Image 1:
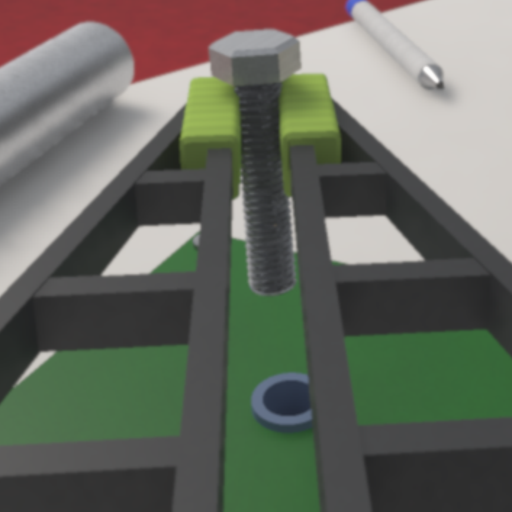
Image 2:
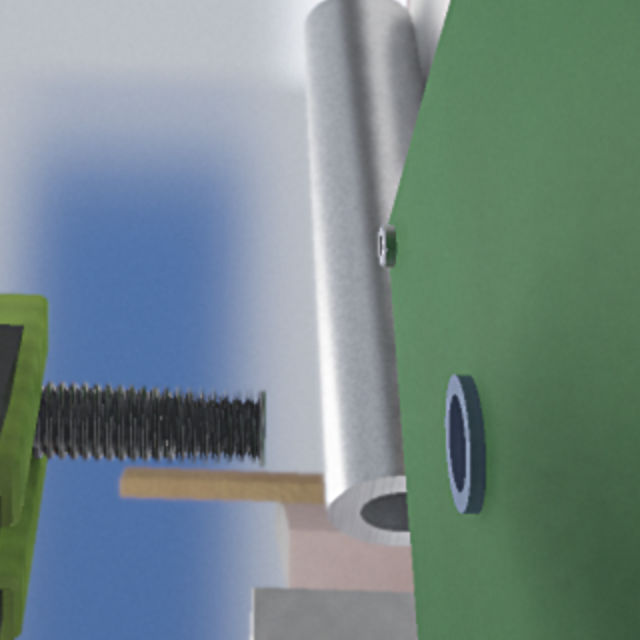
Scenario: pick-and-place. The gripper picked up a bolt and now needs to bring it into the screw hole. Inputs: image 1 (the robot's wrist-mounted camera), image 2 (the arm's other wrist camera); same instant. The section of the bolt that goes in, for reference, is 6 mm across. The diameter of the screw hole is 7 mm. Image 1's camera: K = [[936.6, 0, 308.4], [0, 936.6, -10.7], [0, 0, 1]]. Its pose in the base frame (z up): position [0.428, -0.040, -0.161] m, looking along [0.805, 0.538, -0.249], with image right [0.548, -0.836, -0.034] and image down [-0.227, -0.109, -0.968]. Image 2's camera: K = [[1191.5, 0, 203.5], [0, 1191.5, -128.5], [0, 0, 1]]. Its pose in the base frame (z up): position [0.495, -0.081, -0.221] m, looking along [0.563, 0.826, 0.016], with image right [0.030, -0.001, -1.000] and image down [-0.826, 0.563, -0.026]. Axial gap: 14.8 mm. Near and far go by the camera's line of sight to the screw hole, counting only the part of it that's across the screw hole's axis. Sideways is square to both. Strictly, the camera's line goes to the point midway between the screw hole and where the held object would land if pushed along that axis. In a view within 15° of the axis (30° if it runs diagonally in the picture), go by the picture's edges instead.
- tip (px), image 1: (272, 284)
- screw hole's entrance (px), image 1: (289, 397)
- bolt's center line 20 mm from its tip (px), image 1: (261, 134)
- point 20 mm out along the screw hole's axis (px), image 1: (283, 256)
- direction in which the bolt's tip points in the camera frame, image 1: [0.06, 0.97, 0.21]
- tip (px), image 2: (265, 428)
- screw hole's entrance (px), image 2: (457, 442)
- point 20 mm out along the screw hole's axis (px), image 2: (200, 434)
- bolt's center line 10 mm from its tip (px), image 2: (141, 423)
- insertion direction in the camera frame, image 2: [1.00, 0.03, -0.02]
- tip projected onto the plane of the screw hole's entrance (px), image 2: (450, 434)
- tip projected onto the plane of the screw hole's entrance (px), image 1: (277, 386)
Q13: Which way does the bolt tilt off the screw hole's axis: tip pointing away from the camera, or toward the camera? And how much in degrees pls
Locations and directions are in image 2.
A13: toward, 3 degrees
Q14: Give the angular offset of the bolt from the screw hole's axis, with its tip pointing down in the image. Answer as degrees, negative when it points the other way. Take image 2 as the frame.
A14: 0
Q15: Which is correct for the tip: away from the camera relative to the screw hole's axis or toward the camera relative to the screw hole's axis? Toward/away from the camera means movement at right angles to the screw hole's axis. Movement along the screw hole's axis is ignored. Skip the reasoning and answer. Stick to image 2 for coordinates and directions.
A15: away
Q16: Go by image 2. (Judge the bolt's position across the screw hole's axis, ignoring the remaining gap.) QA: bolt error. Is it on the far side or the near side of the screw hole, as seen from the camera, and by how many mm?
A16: Far side, 2.6 mm
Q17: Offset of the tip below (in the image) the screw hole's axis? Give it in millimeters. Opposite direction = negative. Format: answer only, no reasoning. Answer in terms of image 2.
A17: -0.5
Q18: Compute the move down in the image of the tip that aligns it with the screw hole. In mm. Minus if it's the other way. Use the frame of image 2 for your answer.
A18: 0.5
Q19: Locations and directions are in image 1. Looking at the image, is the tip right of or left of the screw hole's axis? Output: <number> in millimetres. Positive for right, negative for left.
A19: -1.5
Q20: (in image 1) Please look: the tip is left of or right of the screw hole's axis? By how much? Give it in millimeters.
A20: left, 1.5 mm
